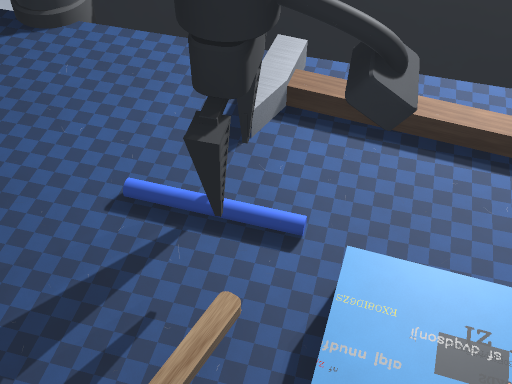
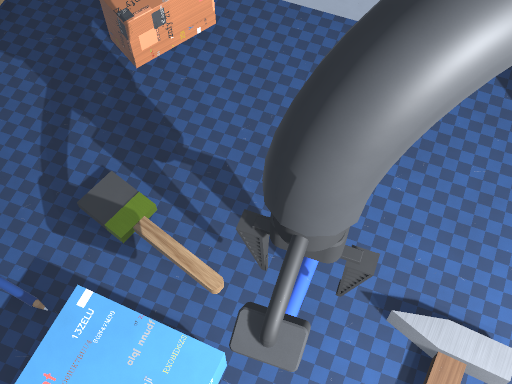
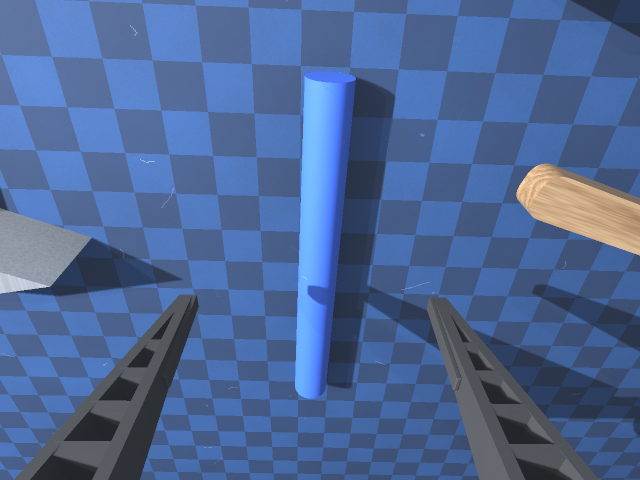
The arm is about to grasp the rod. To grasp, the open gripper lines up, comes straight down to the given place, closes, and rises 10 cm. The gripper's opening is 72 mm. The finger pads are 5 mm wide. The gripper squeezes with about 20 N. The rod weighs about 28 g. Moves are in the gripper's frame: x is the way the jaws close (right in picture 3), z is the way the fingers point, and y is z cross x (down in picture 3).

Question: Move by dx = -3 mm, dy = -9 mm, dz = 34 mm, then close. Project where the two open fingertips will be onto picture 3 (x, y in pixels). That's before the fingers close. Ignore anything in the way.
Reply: [208, 218] and [402, 221]

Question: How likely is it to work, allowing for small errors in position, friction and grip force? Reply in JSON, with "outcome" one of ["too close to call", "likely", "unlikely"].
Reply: {"outcome": "too close to call"}

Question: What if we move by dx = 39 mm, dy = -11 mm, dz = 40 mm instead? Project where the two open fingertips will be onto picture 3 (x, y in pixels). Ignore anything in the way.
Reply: [322, 208] and [510, 211]

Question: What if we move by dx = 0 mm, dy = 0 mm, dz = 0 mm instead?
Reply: [197, 300] and [427, 303]

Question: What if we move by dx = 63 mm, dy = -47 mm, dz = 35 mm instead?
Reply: [400, 120] and [621, 123]

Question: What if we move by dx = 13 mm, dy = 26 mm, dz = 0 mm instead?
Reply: [247, 356] and [453, 358]

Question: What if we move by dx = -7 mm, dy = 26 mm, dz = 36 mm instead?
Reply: [212, 288] and [382, 290]

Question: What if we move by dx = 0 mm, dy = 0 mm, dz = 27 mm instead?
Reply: [216, 251] and [411, 253]

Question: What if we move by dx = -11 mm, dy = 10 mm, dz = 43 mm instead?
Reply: [201, 248] and [375, 250]
